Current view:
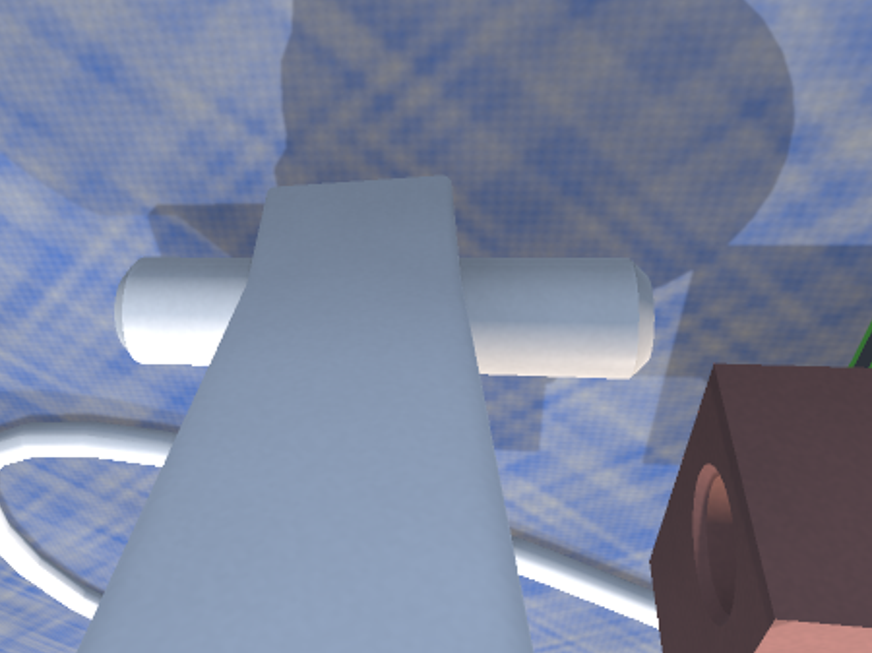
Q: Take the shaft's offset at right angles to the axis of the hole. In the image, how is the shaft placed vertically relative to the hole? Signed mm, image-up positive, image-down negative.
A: +25.7 mm
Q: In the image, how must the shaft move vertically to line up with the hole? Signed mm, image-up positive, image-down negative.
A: -25.7 mm
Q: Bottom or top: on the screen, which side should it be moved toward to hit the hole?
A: bottom
